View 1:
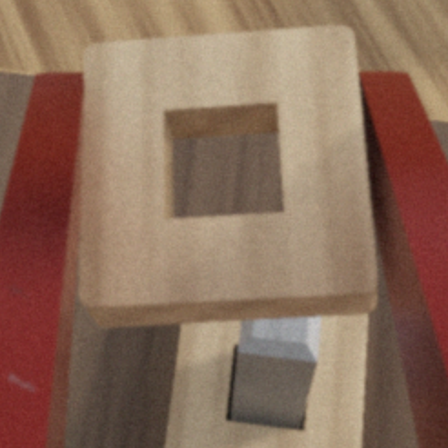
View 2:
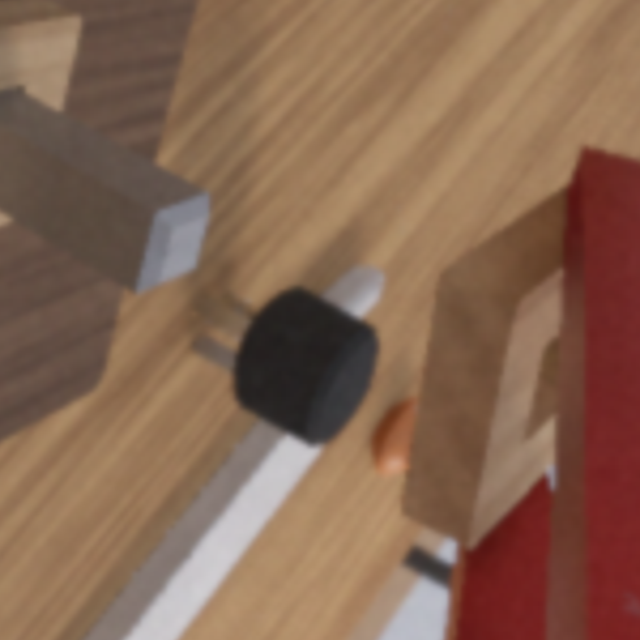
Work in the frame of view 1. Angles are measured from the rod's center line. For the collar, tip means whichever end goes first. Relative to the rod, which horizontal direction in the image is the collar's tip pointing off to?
Right

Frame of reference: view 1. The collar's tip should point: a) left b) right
a

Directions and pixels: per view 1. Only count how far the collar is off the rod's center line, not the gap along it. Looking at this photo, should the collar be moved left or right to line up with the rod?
It should be moved right.

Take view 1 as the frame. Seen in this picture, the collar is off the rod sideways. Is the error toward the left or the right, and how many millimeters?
Toward the left, 9.1 mm

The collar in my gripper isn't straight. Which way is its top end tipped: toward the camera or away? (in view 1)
Toward the camera.

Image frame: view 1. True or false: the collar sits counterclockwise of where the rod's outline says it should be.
True.
